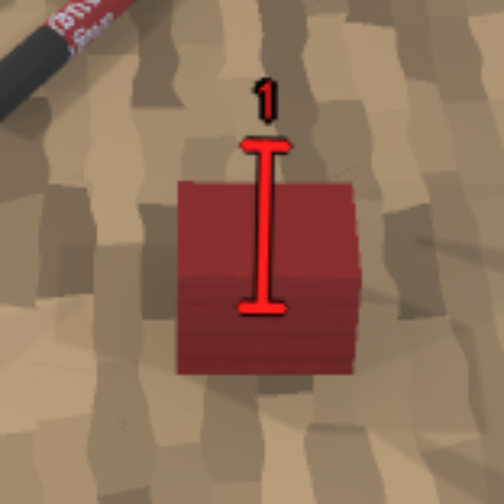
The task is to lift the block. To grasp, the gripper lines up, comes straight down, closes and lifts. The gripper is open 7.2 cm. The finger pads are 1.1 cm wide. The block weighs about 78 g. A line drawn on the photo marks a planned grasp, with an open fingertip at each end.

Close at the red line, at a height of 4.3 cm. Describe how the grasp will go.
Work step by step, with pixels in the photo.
Open fingertips: (262, 307) and (265, 145)
Way in: clear.
Between the pads: nothing. They close 0.4 cm short of it.
Answer: The fingers miss it, and close on air.
